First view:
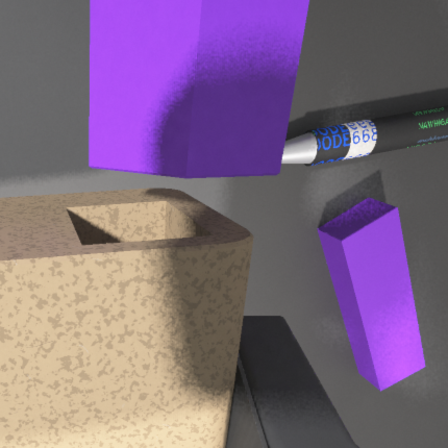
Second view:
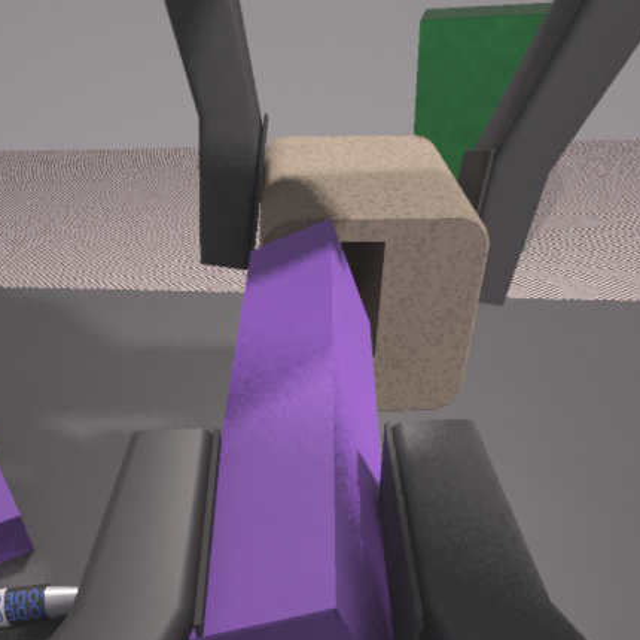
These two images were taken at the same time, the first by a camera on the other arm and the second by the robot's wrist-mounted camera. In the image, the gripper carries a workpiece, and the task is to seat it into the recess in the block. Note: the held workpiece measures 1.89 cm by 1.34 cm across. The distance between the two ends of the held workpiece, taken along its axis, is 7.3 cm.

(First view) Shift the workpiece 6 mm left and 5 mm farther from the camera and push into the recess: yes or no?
No. Tilt the workpiece's back end 2° left and 5° closer to the camera, pivoting on its tip. Roll it 23° clockwise, as seen from its back end. Then make that move, and slide it straight in.

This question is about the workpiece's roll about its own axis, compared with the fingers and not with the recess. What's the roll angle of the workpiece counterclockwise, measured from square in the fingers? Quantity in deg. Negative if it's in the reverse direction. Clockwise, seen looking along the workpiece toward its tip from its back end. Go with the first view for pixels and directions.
21

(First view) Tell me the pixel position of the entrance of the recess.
(130, 219)

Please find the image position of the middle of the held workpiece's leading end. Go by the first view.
(177, 171)

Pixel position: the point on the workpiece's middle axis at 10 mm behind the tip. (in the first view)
(185, 72)

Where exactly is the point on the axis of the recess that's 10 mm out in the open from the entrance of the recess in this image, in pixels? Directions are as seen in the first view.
(130, 138)

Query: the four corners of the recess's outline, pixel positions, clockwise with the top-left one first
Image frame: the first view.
(65, 207), (166, 200), (214, 235), (81, 245)

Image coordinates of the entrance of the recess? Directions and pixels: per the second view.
(335, 303)

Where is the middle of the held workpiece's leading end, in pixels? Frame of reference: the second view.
(312, 287)

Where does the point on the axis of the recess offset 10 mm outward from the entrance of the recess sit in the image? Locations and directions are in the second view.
(339, 330)

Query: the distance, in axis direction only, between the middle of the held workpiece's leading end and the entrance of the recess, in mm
7

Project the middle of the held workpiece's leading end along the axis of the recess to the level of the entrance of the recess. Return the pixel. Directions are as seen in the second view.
(310, 271)

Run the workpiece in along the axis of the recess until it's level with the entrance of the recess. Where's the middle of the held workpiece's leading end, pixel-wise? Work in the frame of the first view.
(174, 227)
